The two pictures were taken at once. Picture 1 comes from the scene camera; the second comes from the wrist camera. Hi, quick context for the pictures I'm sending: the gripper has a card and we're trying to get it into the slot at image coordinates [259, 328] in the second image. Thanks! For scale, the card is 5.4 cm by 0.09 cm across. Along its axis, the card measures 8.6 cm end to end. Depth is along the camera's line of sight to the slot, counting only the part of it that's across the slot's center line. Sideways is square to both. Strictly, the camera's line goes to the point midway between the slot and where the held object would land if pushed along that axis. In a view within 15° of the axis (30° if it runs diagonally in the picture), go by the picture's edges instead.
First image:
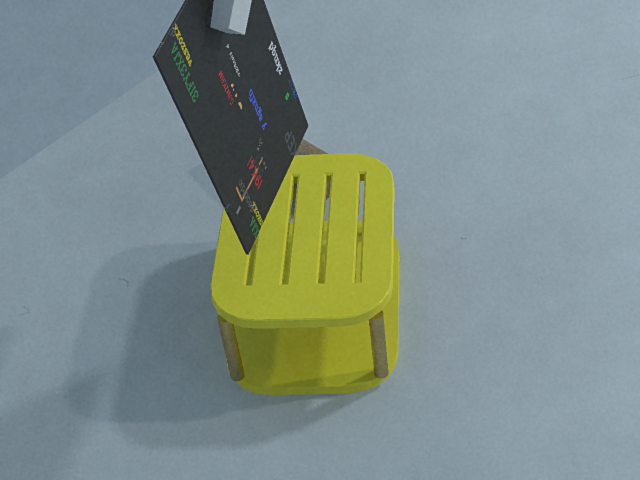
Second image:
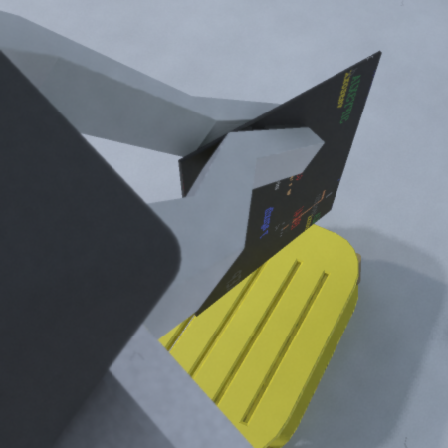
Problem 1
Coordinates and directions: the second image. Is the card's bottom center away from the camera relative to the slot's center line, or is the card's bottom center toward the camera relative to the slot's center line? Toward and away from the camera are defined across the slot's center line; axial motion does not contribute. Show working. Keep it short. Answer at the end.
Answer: The second image: bottom at [270, 256], slot at [259, 328]
The first image: bottom at [278, 188], slot at [289, 226]
Let g be the gap along the axis, d the offset away from the second image's camera, and s the offset to the right in the second image
s ≈ 13.2 mm
In the second image it looks 17.1 mm out along the axis: 0.27 g + 0.96 d - 0.11 s = 17.1
In the first image it looks 12.7 mm out along the axis: 0.74 g - 0.47 d - 0.49 s = 12.7
Solving: g = 32.4 mm, d = 10.2 mm
Answer: away

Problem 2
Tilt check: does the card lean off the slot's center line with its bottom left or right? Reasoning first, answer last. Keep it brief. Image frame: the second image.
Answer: Bottom at [270, 256]
50 mm back along its center line: [283, 180]
If it were straight, that would be at [244, 192]
The difference has a component of 39.8 px right
At about 4.09 px/mm, that's 39.8 / 4.09 = 9.7 mm
Its tail end leans asin(9.7 / 50) = 11° that way, so its bottom points left
Answer: left

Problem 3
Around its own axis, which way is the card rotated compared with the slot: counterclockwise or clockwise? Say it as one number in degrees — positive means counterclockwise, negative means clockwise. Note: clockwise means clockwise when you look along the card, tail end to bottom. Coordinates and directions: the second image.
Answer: -19

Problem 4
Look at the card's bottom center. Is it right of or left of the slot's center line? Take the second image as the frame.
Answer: right
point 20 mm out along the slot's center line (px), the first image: [283, 183]
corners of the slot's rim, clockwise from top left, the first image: [292, 176], [297, 176], [286, 281], [281, 281]
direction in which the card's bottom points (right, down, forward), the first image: [0.23, 0.60, 0.77]
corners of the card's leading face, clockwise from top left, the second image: [199, 311], [326, 211], [328, 212], [200, 313]
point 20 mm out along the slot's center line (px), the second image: [250, 314]
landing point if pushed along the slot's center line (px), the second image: [281, 284]
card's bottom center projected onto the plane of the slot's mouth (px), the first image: [290, 260]

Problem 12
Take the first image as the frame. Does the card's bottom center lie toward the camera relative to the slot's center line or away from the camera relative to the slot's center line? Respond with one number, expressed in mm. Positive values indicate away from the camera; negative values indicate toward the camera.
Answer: -16.6

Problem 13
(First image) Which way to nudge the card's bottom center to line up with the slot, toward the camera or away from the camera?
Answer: away
